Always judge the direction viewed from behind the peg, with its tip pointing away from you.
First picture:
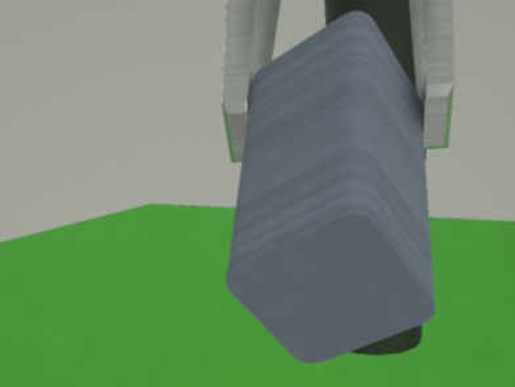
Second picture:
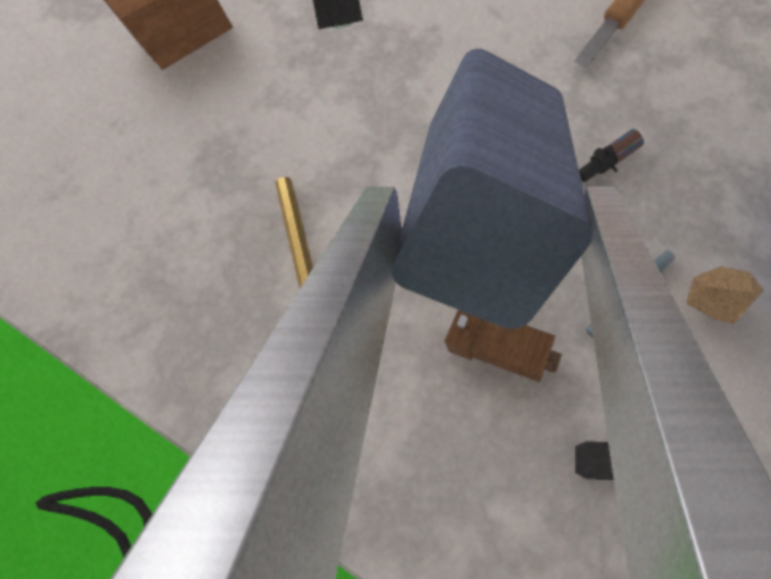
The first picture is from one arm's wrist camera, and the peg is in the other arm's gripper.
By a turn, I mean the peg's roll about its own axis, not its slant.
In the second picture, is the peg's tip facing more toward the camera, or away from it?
Away
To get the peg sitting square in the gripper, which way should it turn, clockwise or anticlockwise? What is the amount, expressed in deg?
Anticlockwise, 29 deg
